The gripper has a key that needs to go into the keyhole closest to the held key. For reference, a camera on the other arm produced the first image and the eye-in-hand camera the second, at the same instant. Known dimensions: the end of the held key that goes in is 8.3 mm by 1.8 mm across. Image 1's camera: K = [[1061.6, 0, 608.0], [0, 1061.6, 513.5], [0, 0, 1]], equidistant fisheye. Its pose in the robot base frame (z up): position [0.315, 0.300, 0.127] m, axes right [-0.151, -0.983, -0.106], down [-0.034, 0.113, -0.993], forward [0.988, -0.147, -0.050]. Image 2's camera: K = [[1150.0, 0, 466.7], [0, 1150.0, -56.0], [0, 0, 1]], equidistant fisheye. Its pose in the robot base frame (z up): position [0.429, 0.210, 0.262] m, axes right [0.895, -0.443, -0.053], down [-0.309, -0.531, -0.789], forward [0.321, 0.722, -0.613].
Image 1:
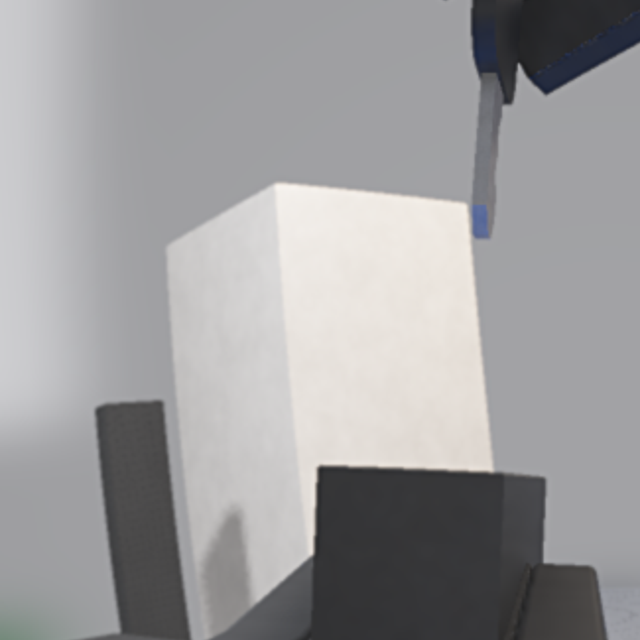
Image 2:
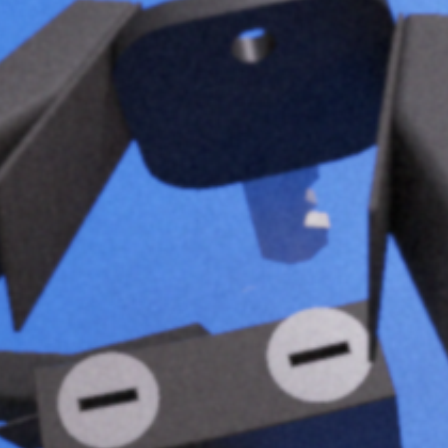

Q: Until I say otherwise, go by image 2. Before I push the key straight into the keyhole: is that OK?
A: Yes. It's lined up and straight, so push it straight in.
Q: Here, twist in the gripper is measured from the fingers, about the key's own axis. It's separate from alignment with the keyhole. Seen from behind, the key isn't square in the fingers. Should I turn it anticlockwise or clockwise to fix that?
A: clockwise
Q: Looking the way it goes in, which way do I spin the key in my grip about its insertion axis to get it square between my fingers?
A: Clockwise
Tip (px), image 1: (481, 237)
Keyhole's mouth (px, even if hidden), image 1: (468, 472)
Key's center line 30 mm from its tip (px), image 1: (498, 12)
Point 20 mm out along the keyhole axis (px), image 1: (476, 306)
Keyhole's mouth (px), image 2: (319, 354)
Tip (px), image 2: (298, 256)
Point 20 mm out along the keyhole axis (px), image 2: (304, 288)
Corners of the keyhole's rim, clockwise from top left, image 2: (286, 354), (348, 339), (352, 353), (290, 368)
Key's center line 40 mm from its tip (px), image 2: (252, 38)
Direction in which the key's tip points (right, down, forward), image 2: [-0.01, 0.70, 0.72]
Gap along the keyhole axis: 29 mm
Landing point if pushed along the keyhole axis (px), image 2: (320, 354)
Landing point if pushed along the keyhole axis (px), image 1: (468, 473)
